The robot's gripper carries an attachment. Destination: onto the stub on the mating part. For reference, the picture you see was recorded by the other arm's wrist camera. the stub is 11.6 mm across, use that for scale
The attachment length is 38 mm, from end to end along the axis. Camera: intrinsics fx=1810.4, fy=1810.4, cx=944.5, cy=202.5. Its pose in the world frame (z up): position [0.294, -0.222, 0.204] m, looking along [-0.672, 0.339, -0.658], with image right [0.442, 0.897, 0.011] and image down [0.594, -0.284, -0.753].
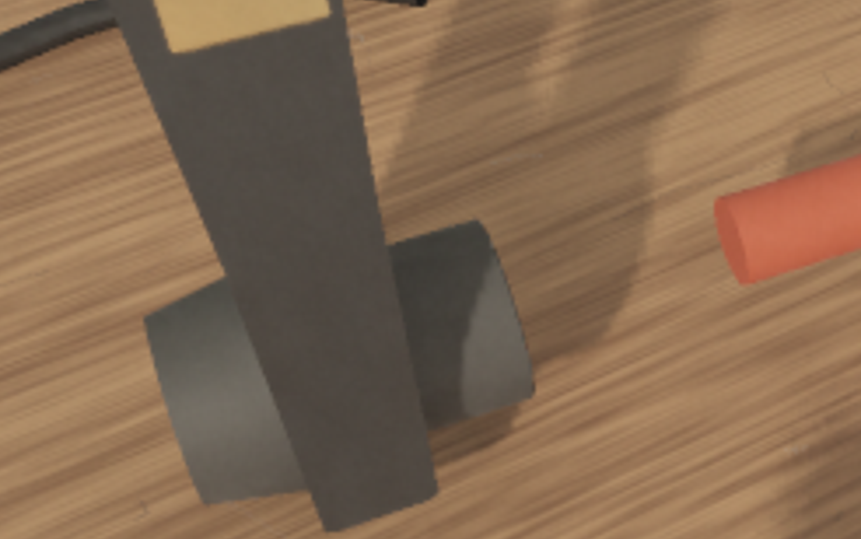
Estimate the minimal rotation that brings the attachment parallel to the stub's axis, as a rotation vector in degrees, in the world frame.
[0, 0, 0]
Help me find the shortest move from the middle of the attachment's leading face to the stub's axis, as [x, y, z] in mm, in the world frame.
[0.2, 0.0, -0.4]
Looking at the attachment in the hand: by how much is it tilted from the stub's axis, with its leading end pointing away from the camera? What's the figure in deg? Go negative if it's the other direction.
0
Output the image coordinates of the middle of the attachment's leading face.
[505, 308]
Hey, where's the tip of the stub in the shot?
[731, 241]
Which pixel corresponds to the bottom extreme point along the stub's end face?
[745, 286]
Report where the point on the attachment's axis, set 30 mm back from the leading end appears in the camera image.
[246, 388]
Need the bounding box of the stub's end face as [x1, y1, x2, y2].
[714, 197, 748, 285]
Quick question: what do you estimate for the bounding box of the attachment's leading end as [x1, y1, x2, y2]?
[476, 218, 535, 396]
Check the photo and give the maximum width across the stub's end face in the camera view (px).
92 px
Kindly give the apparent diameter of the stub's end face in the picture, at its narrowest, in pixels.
21 px
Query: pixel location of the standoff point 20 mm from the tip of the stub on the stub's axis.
[576, 289]
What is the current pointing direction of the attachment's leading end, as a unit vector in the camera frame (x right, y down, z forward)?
[0.90, -0.28, 0.34]
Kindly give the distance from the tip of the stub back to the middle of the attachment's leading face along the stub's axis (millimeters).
28.6 mm
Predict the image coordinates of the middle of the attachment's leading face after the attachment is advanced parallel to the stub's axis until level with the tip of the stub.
[730, 238]
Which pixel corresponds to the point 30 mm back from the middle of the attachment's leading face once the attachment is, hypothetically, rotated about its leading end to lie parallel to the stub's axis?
[246, 388]
